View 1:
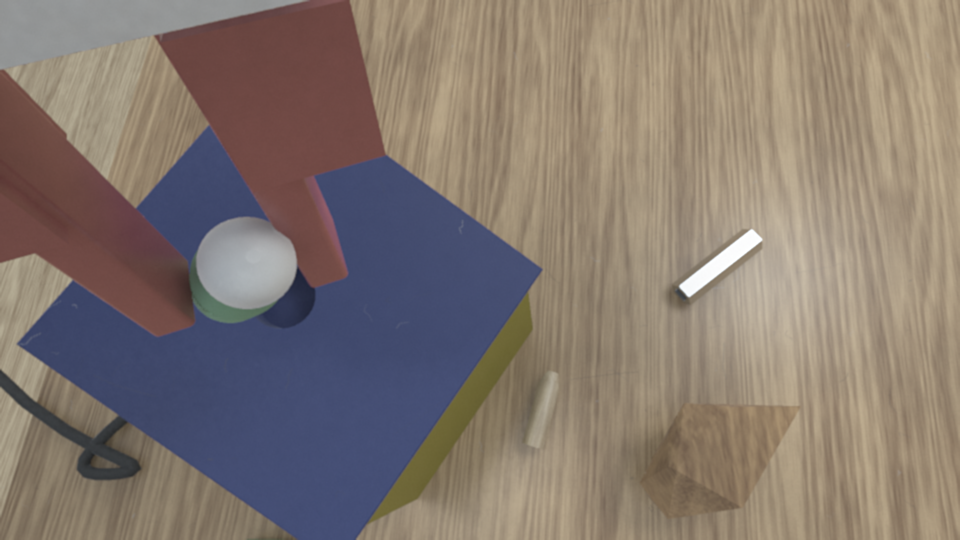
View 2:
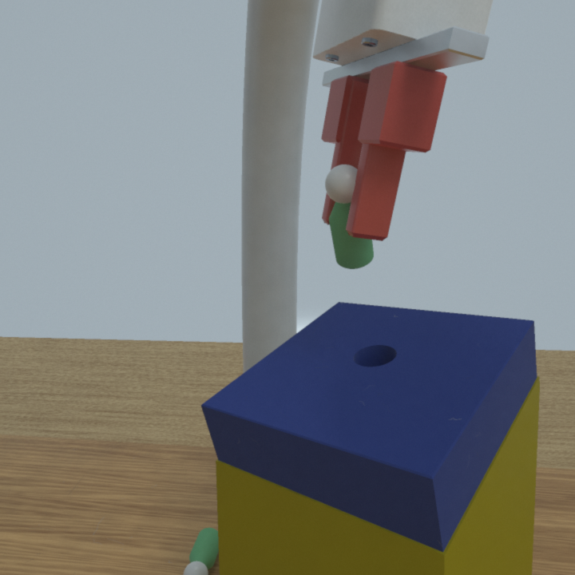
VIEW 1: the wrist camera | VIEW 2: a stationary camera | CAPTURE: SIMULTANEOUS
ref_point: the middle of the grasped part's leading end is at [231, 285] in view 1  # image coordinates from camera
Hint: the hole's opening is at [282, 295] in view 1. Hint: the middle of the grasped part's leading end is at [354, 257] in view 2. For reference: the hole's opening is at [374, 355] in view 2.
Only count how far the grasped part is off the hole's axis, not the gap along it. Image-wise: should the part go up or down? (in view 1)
Up

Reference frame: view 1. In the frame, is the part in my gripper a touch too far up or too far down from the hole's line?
down

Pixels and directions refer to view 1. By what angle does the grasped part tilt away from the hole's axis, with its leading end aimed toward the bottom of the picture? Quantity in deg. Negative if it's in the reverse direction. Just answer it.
1

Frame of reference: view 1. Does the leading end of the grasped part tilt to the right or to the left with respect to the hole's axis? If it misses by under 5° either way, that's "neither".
Left

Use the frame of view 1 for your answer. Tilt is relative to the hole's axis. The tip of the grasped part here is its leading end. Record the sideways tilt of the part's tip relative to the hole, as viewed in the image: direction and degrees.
Left, 21°
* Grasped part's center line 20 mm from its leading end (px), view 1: [240, 273]
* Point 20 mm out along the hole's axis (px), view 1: [263, 289]
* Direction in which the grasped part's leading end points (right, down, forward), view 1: [-0.48, 0.12, 0.87]
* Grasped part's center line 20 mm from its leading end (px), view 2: [348, 215]
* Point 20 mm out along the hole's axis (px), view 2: [367, 313]
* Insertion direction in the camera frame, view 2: [0.21, 0.92, 0.34]
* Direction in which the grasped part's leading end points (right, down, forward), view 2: [0.19, 0.74, 0.65]
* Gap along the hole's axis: 44.6 mm
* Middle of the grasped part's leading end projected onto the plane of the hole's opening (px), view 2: [372, 356]
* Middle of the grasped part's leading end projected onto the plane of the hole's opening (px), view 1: [282, 299]

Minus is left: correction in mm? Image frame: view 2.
1.1 mm
